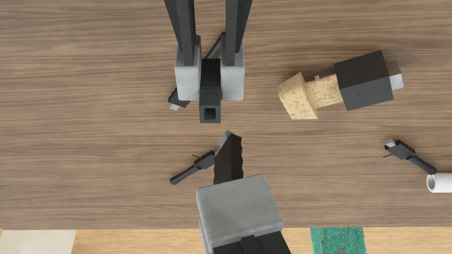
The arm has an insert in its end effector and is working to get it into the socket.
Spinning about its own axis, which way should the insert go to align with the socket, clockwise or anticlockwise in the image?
It should go anticlockwise.

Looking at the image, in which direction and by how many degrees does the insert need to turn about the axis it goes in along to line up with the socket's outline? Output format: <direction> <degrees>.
counterclockwise 27

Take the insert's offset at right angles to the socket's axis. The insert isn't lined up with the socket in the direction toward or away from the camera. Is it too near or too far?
Too far

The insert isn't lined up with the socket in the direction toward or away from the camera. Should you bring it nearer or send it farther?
Nearer

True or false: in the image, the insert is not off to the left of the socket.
True

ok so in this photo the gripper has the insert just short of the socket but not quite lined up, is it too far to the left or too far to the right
too far to the right

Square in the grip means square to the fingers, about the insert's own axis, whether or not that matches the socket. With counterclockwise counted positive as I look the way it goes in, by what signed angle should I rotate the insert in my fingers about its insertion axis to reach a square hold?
27°

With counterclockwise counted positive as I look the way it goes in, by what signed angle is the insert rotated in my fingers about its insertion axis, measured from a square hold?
-27°

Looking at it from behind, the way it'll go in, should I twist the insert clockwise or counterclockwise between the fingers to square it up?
counterclockwise

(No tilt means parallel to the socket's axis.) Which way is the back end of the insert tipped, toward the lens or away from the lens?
Toward the lens

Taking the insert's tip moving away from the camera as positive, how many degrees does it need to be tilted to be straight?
-11°
